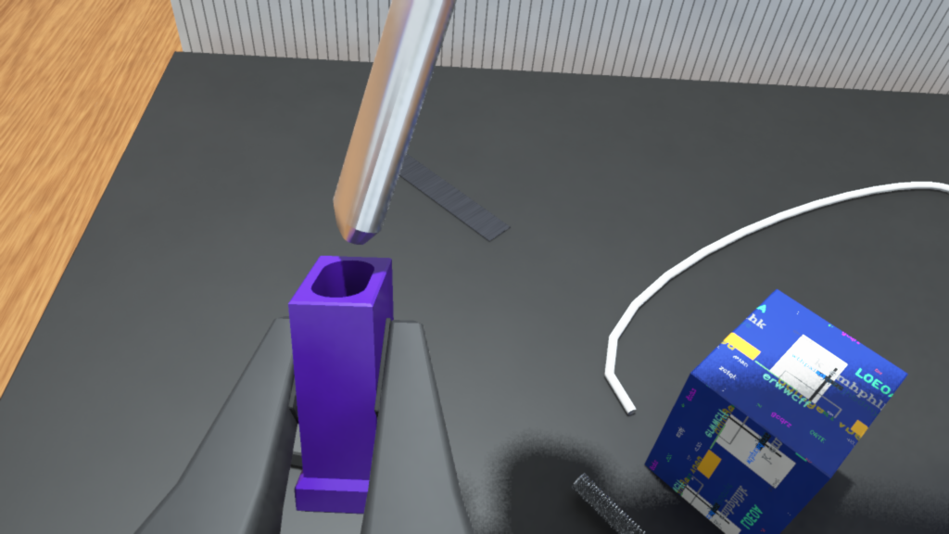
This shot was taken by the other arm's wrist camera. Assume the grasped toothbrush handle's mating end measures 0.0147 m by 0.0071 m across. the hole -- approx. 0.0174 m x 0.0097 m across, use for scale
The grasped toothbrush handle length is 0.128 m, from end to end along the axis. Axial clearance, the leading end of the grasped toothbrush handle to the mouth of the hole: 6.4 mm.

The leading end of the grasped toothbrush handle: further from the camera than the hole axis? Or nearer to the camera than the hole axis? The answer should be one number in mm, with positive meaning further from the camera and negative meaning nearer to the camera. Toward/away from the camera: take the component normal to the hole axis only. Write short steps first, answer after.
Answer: Leading end at (350, 233), hole at (343, 277)
Gap along the axis ≈ 6.4 mm
Pushed straight in, it lands at (352, 265)
Its miss has a component of 11.8 px further from the camera
Scale that way ≈ 2.04 px/mm
Offset = 11.8 / 2.04 = 5.8 mm
So: 5.8

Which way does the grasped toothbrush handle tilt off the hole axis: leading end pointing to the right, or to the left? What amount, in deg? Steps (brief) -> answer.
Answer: Leading end at (350, 233)
30 mm back along its center line: (399, 77)
If it were straight, that would be at (342, 66)
The difference has a component of 56.0 px to the right
At about 5.94 px/mm, that's 56.0 / 5.94 = 9.4 mm
Its back end leans asin(9.4 / 30) = 18° that way, so its leading end points to the left
So: left, 18°

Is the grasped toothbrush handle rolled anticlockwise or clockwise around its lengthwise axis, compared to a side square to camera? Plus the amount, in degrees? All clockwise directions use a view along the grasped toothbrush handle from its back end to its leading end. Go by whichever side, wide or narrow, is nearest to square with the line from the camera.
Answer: anticlockwise, 22°

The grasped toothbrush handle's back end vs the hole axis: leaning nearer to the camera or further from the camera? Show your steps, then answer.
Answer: If it were straight, the grasped toothbrush handle would be seen about 71° from end-on
It's seen about 67° from end-on
Its back end leans 71 - 67 = 4° nearer to the camera, so its leading end points further from the camera
So: nearer

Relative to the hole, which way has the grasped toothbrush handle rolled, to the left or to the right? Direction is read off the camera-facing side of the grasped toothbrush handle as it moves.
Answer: right
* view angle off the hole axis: 67°
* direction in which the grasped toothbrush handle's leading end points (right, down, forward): [-0.34, 0.86, 0.38]
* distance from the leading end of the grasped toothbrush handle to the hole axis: 6.0 mm
